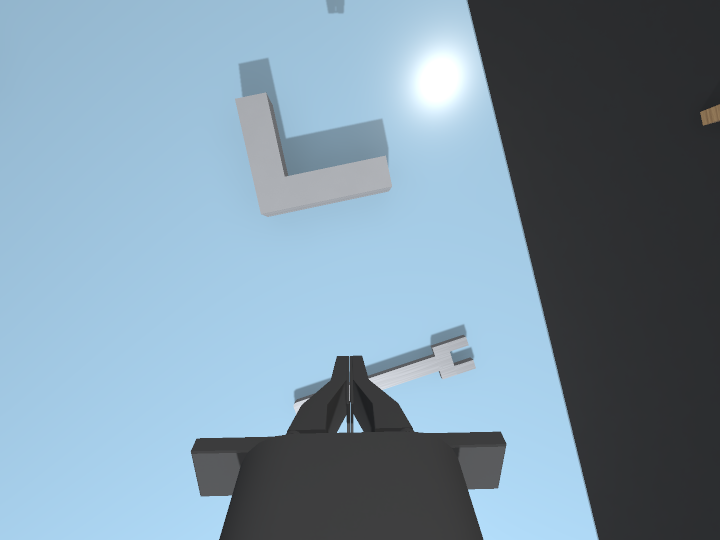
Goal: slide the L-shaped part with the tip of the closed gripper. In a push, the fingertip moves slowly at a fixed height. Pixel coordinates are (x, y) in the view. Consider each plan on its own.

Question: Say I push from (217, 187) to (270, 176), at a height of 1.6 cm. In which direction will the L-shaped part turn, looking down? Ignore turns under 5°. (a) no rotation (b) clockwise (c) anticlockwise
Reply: a

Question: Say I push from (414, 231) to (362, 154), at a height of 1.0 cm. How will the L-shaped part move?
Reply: It slides, and turns counterclockwise by about 30° (seen from above).

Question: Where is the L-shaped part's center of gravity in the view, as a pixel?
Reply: (301, 170)

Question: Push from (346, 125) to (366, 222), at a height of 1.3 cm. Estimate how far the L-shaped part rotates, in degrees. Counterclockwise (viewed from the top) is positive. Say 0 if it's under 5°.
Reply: -45

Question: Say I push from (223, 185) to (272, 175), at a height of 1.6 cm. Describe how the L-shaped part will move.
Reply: It slides along with almost no turn.

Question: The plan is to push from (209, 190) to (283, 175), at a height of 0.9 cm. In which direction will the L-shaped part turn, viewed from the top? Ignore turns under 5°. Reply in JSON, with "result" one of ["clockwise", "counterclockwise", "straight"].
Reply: {"result": "straight"}

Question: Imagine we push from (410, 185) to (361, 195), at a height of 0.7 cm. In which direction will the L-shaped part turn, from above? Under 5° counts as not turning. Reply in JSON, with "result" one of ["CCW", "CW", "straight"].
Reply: {"result": "CW"}

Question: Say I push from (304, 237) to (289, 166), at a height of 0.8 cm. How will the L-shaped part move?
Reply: It slides, and turns clockwise by about 25° (seen from above).

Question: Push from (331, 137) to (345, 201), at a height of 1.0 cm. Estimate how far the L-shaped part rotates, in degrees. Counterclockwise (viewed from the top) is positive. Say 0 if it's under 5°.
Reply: -28

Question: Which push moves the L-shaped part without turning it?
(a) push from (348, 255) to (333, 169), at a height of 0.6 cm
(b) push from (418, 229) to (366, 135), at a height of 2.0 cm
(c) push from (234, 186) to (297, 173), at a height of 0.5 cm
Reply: (c)
